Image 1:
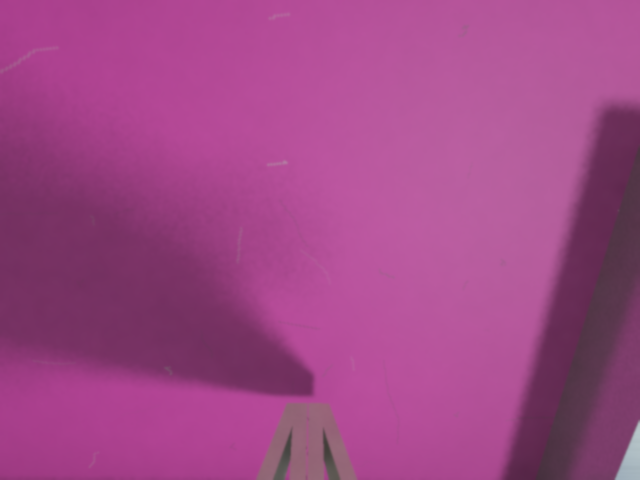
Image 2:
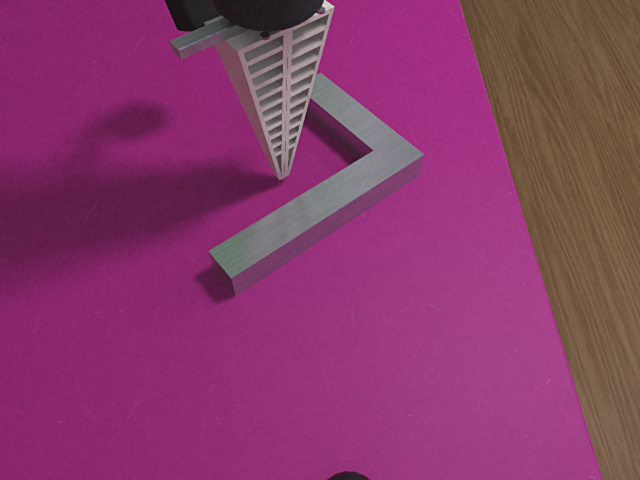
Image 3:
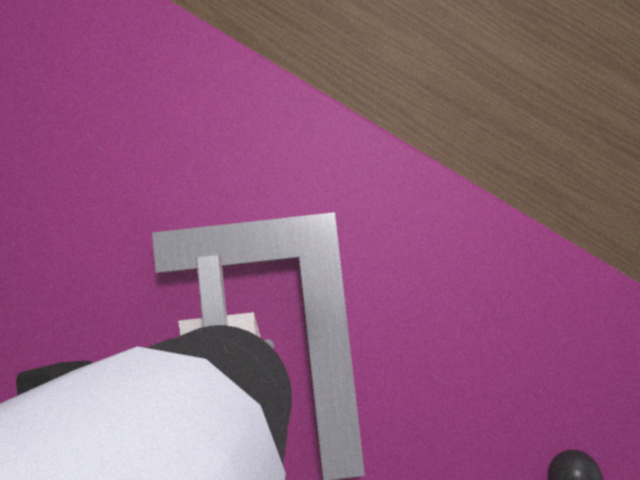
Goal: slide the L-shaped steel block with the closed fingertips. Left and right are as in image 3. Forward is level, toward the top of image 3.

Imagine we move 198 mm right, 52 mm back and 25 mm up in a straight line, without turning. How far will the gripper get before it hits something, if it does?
About 31 mm
